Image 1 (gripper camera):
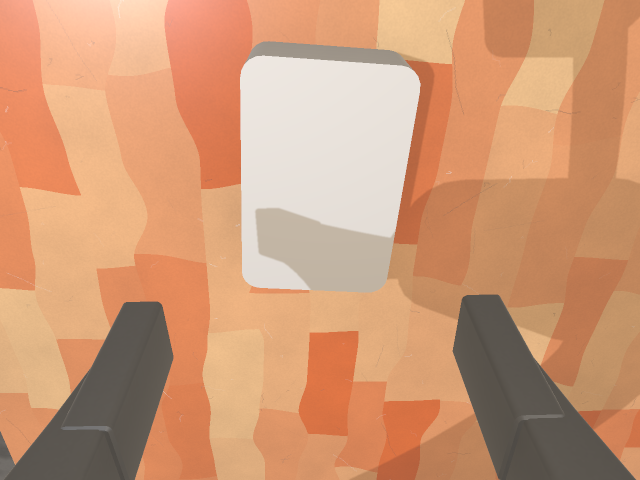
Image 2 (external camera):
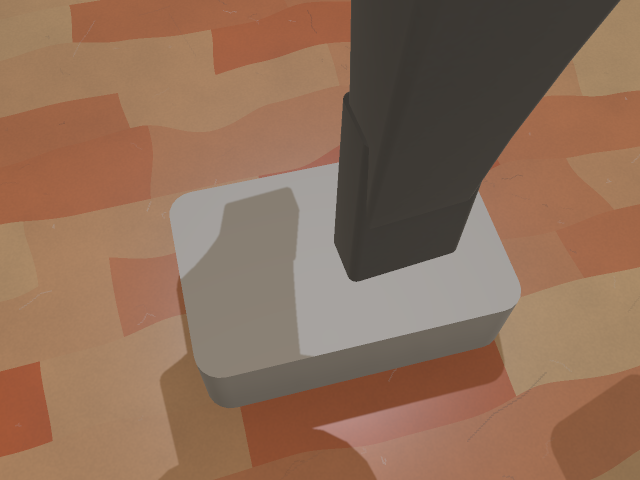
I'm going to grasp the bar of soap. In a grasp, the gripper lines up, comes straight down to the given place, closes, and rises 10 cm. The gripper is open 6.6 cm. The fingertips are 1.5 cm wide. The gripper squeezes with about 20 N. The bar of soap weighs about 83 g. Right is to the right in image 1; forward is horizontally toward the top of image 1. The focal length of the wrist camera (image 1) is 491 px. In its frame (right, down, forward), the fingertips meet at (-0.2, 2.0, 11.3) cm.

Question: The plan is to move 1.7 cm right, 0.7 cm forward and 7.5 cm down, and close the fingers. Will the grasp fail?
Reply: Yes

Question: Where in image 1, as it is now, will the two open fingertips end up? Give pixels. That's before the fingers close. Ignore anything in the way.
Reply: (265, 172) and (451, 169)

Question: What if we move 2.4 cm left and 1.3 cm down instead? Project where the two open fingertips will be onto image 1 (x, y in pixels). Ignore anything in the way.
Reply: (84, 296) and (348, 291)

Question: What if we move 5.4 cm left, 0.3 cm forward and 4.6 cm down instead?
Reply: (24, 224) and (243, 220)

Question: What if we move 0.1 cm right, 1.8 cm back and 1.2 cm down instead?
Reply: (194, 351) and (440, 346)

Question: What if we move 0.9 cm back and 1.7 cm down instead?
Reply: (189, 312) and (435, 307)

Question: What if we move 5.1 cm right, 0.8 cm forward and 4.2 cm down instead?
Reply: (373, 212) and (594, 208)

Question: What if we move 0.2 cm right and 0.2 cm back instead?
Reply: (179, 338) and (463, 332)

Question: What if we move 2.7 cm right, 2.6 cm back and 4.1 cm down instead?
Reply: (294, 305) and (493, 301)
